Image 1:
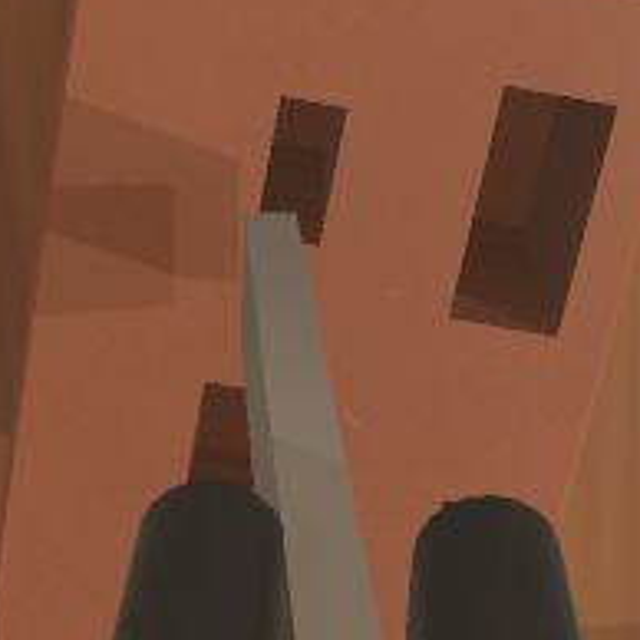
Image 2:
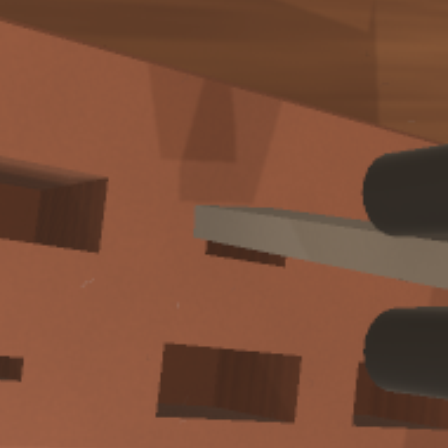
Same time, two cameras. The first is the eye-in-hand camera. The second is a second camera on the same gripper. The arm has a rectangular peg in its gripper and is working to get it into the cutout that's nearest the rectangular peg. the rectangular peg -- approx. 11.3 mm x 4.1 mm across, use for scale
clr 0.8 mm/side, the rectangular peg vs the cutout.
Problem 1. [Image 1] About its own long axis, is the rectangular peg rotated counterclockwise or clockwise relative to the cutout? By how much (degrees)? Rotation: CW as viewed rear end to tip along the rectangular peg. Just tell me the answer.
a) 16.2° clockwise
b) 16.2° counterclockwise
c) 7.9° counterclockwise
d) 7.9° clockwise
c
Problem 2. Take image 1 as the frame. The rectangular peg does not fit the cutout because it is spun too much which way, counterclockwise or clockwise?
counterclockwise
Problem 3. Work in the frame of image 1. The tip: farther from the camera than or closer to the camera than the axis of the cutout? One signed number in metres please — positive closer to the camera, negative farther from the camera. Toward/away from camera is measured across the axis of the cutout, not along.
-0.0065
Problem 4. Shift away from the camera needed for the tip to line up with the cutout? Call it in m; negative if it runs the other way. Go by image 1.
-0.0065
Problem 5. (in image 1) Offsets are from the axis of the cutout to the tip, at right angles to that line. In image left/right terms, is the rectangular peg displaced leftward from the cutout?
Yes
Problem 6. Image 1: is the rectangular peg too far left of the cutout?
yes
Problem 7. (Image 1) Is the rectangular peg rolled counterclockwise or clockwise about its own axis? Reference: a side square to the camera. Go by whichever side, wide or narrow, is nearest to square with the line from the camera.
clockwise
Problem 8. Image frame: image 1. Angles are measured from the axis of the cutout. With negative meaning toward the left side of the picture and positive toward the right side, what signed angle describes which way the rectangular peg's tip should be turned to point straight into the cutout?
+7.3°
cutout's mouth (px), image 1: [300, 172]
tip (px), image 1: [267, 273]
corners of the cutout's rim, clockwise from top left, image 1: [280, 95], [347, 108], [319, 246], [254, 234]
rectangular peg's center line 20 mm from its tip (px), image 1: [286, 407]
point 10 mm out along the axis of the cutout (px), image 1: [295, 219]
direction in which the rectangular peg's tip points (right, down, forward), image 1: [-0.10, -0.31, 0.94]
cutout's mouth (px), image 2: [248, 240]
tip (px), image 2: [232, 222]
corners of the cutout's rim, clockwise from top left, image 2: [210, 212], [289, 227], [285, 267], [205, 254]
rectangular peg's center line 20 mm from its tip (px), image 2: [318, 236]
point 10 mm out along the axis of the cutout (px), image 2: [288, 238]
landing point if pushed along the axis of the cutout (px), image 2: [207, 224]
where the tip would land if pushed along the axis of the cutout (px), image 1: [272, 240]
